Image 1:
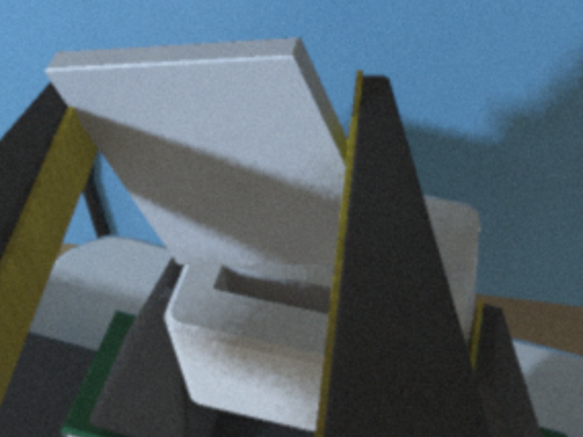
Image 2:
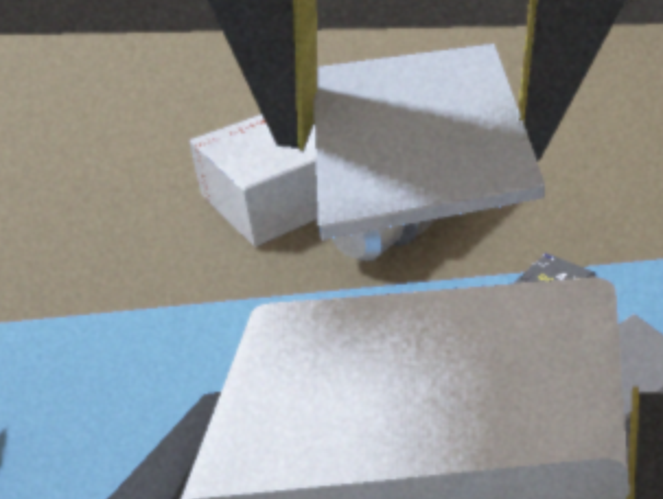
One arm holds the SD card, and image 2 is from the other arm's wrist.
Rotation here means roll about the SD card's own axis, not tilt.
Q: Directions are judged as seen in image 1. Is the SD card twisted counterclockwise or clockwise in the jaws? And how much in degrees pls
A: Clockwise, 6.6 deg
